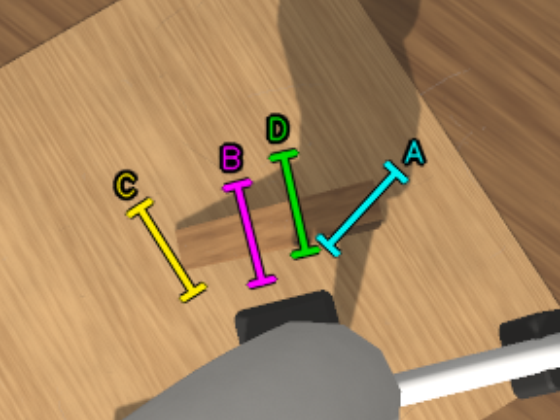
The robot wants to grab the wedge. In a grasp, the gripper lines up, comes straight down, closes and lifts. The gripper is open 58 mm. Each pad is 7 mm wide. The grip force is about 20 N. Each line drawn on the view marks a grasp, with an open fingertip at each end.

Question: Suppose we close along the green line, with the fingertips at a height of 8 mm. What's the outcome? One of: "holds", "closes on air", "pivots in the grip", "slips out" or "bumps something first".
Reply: holds
